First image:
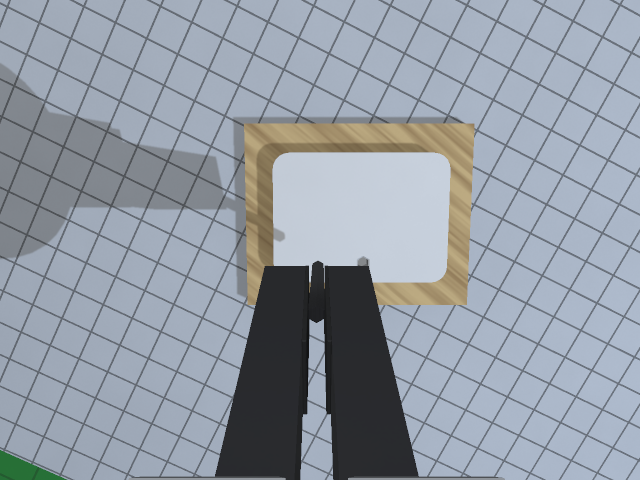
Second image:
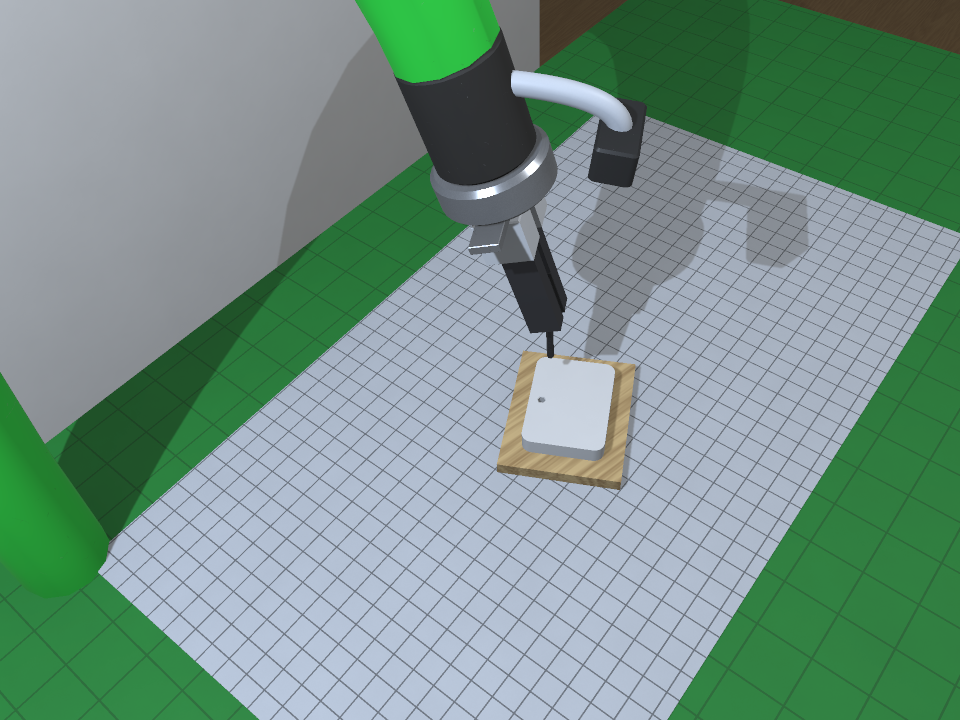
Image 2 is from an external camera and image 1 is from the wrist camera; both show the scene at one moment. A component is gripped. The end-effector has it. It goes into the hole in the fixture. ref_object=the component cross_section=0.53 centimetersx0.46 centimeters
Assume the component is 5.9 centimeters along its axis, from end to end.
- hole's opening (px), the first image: (362, 263)
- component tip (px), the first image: (318, 266)
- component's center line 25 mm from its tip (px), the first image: (317, 282)
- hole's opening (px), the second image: (541, 399)
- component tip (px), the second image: (550, 356)
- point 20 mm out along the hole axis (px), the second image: (541, 382)
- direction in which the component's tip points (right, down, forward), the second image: [0.09, 0.65, 0.75]
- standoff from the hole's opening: 25.8 mm
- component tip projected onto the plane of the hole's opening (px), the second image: (550, 378)
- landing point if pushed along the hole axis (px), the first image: (317, 256)

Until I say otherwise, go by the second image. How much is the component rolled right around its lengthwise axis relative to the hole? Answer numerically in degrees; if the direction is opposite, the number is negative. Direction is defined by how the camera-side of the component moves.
0.0

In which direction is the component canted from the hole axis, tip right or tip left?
right

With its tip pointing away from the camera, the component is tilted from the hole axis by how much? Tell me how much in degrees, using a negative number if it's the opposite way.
-0.8

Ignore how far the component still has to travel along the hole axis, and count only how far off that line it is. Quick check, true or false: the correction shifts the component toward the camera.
True

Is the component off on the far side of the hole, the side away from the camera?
Yes

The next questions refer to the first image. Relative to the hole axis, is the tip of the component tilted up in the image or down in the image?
up
